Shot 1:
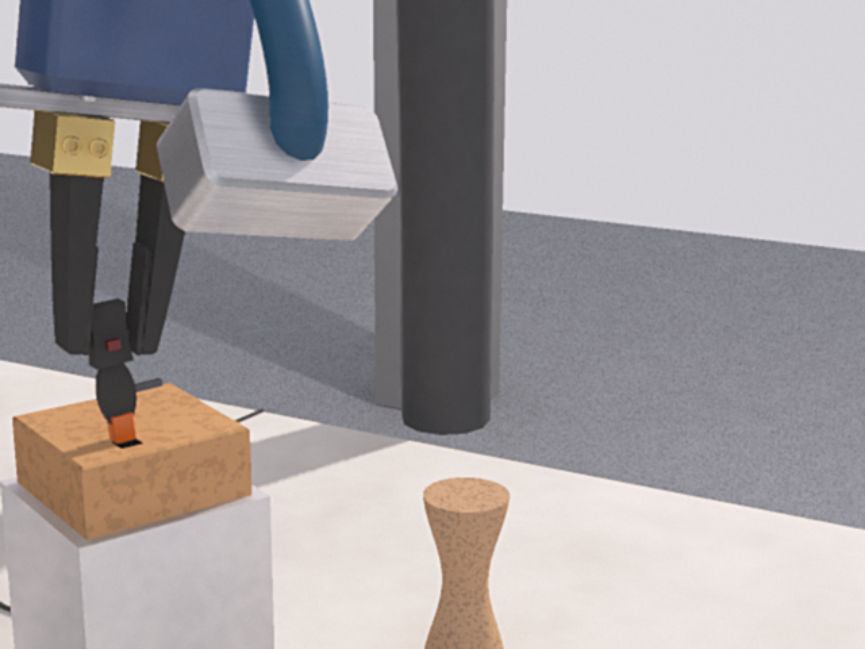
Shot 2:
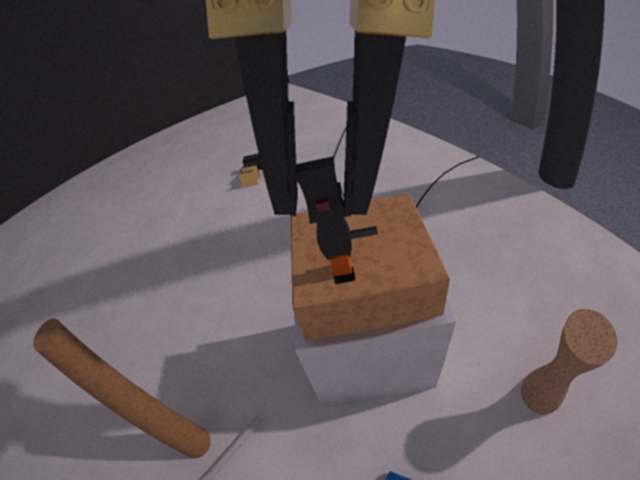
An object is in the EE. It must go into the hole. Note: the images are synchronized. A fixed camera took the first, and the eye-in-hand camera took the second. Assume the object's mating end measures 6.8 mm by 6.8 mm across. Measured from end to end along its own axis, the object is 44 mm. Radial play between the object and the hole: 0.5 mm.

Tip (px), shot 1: (122, 438)
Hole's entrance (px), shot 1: (127, 442)
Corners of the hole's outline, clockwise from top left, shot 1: (110, 441), (133, 436), (144, 443), (121, 449)
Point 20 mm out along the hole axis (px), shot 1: (123, 382)
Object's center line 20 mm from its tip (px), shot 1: (113, 377)
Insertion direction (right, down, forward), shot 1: [-0.01, 0.96, 0.29]
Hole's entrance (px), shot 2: (344, 274)
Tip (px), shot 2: (342, 268)
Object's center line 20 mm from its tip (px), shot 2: (331, 226)
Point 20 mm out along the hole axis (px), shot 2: (336, 234)
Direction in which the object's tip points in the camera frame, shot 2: [0.23, 0.76, 0.60]
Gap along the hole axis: 0.5 mm
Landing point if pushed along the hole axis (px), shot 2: (342, 269)
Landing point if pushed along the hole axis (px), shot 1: (122, 440)
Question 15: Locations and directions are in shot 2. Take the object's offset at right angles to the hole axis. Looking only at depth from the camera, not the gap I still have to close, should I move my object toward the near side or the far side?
Toward the near side.
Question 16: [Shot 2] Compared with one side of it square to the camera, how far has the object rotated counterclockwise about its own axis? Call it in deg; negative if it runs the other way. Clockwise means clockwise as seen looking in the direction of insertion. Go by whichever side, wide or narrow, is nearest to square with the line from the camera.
-8
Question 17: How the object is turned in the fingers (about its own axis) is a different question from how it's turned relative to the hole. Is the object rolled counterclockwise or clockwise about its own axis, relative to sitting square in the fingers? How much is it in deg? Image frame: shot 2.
Clockwise, 1°
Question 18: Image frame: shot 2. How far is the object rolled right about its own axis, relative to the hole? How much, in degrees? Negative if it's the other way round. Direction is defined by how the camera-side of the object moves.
-4
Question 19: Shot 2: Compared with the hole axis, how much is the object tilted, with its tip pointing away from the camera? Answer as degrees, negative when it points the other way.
-4
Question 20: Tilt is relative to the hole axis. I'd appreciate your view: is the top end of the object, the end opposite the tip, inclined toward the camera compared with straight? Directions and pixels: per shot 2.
No
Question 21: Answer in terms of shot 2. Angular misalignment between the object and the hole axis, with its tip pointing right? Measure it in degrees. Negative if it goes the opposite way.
4
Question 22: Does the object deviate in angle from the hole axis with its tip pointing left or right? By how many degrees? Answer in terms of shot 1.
Right, 5°
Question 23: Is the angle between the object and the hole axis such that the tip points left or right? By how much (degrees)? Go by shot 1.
Right, 5°
